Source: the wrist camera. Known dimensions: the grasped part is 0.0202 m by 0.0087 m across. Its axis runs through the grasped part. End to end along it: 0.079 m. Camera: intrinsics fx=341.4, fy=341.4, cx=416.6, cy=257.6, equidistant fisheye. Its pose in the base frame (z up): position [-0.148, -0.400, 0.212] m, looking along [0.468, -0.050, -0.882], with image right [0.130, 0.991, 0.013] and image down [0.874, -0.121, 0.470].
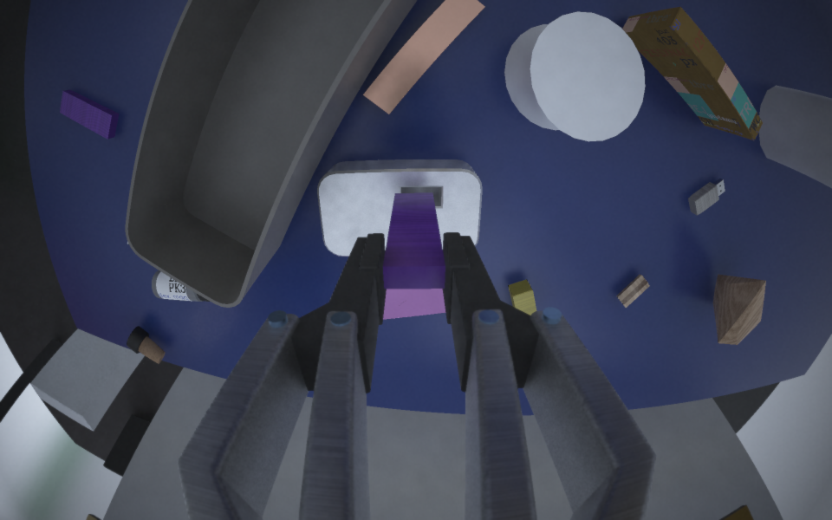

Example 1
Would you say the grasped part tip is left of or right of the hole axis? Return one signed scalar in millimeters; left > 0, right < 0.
4.1

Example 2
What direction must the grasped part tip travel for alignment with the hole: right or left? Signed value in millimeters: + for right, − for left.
4.1

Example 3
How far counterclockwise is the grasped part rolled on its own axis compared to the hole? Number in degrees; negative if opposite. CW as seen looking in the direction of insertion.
0

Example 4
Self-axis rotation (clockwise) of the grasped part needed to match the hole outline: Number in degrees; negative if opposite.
0

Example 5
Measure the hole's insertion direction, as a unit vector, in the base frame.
[0.00, 0.00, -1.00]
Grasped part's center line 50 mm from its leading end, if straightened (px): (414, 240)
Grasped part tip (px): (413, 200)

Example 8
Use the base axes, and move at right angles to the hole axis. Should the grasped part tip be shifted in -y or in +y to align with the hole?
+y
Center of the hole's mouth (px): (421, 197)

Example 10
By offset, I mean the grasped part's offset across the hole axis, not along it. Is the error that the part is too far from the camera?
No

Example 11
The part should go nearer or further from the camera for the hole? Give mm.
Further, 1.5 mm.
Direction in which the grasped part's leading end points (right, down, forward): [-0.01, -0.47, 0.88]

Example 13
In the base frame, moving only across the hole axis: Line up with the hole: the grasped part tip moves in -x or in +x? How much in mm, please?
+x, 1.9 mm
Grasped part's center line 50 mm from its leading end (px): (414, 240)
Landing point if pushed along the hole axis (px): (413, 195)

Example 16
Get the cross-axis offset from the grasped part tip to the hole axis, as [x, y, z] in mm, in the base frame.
[1.9, 3.9, 0.0]
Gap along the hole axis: 10.0 mm

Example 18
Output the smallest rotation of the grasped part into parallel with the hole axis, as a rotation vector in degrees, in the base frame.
[0, 0, 0]
